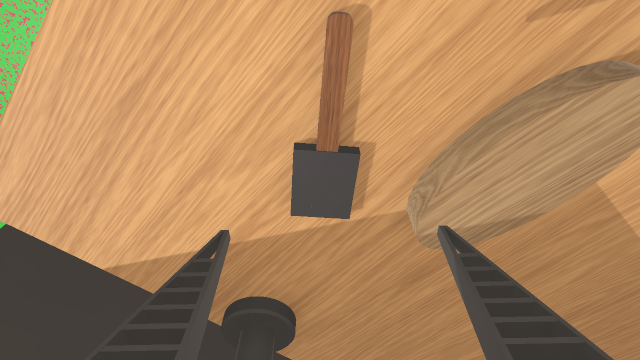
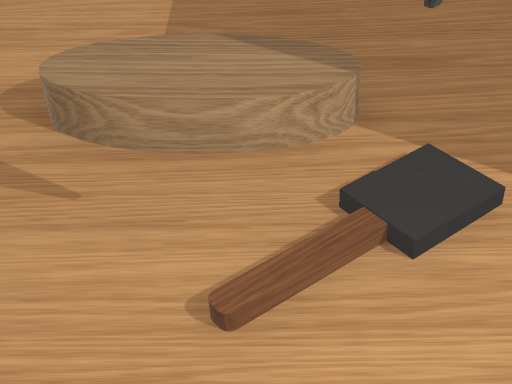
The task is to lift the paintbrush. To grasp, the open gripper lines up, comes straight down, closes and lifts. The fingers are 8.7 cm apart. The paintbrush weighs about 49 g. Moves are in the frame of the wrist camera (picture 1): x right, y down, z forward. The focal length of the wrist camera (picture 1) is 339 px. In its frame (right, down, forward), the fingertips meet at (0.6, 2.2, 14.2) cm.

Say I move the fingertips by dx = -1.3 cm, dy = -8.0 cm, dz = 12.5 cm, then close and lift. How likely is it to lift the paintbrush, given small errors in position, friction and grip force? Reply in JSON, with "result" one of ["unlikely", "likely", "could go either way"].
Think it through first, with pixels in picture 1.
Open fingertips: (254, 107) and (365, 105)
Their height above the table: 0.7 cm
Way in: clear.
The fingers overlap it by 0.5 cm from their tips.
Width at the pads: 1.8 cm
Once gripped, the pads press on it about 5° from head-on.
Weight: about 49 g
Center of mass: (326, 152), 4.2 cm horizontally from the middle of where it's gripped
The pads can hold that.
Answer: {"result": "likely"}
